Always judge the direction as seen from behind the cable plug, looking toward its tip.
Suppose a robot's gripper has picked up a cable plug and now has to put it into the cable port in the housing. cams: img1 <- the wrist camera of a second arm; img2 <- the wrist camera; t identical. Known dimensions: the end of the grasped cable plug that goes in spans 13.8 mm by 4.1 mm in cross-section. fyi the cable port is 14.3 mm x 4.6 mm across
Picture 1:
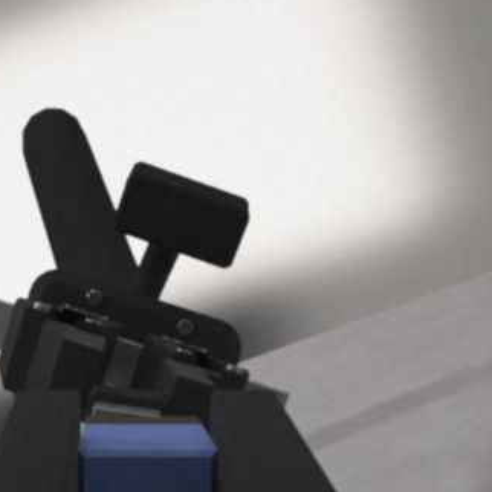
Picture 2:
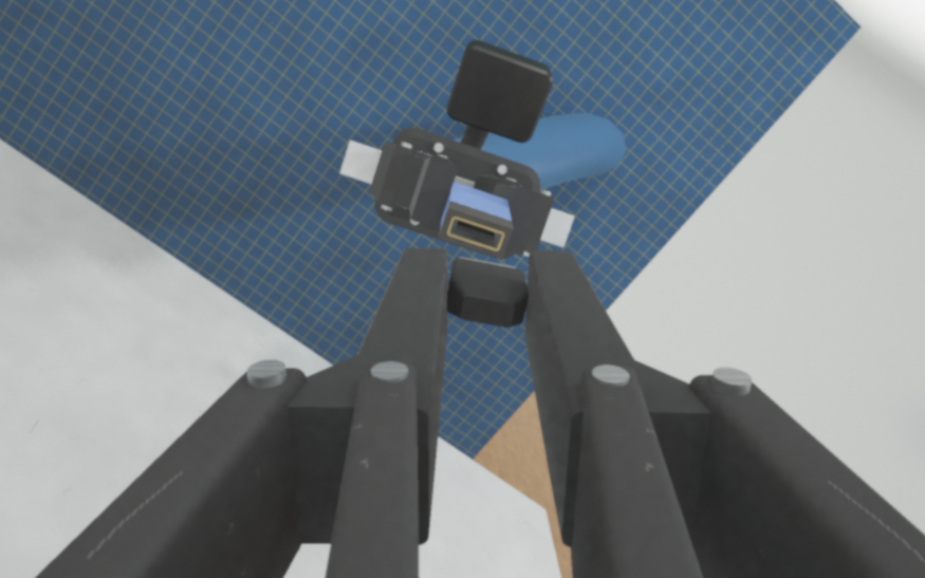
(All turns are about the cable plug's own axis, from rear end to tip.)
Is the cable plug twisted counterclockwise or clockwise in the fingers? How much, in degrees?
clockwise, 9.9 degrees
